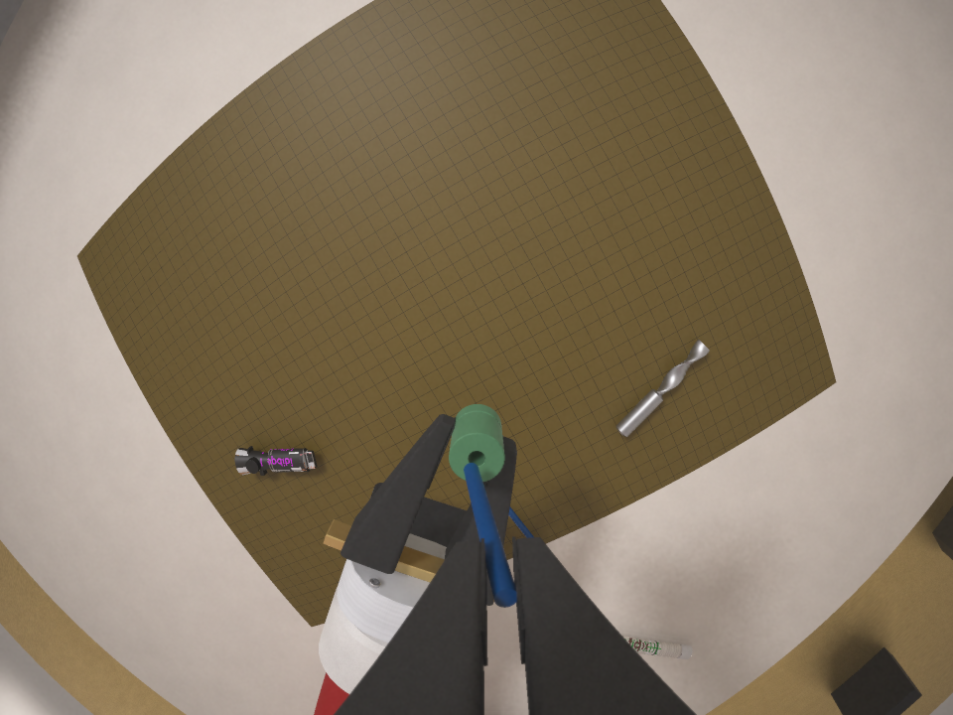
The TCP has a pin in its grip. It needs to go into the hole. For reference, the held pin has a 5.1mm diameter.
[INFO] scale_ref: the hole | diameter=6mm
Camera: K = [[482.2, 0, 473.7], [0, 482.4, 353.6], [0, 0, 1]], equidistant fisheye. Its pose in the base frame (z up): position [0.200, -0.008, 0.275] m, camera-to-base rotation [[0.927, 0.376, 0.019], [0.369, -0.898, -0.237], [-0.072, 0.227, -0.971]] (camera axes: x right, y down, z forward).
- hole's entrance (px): (476,458)
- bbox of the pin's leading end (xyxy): [463, 462, 478, 476]
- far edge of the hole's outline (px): (476,466)
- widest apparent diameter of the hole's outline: 17 px
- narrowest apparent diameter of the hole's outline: 15 px
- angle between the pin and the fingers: 8 deg
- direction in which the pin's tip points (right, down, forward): [-0.11, -0.17, 0.98]
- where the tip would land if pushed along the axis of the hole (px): (471,457)
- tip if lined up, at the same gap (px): (476,470)

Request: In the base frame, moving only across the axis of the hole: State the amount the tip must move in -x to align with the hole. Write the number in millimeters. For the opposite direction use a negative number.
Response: -1.8

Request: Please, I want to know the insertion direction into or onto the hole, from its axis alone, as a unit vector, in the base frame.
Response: [-0.06, -0.01, -1.00]

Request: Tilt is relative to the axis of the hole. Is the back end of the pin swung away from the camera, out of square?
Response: No

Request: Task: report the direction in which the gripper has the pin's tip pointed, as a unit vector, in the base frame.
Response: [-0.15, -0.12, -0.98]

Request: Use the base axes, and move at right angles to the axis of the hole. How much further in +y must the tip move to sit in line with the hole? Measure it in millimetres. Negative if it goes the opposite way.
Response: +0.3

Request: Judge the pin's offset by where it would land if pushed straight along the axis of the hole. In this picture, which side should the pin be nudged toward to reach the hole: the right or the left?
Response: It should be nudged toward the right.

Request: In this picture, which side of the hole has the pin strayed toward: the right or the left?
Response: It has strayed toward the left.

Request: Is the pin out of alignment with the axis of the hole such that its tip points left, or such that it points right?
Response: left

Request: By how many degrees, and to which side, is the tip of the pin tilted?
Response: 7° to the left
